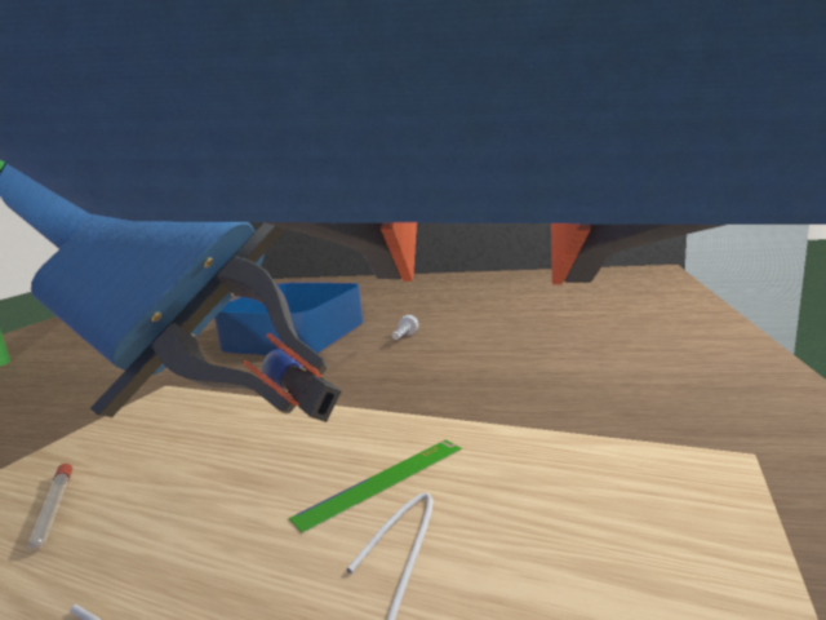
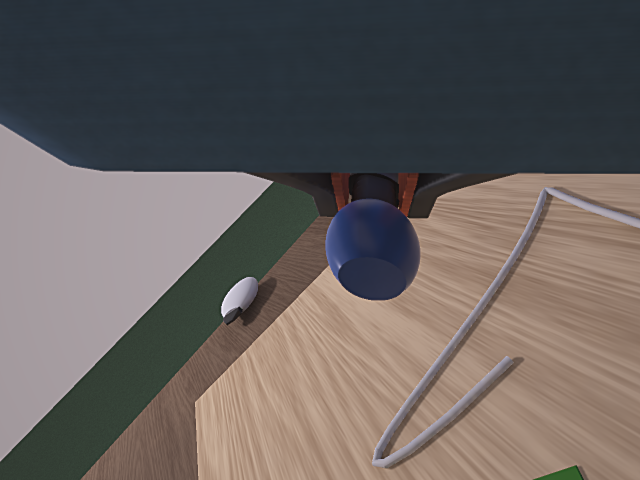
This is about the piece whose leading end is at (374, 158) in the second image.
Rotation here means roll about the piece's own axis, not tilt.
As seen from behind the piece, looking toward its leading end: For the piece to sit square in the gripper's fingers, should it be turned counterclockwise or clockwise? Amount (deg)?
16° counterclockwise
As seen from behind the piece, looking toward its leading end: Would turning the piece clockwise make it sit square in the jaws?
No
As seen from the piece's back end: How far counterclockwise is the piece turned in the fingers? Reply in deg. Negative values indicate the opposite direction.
-16
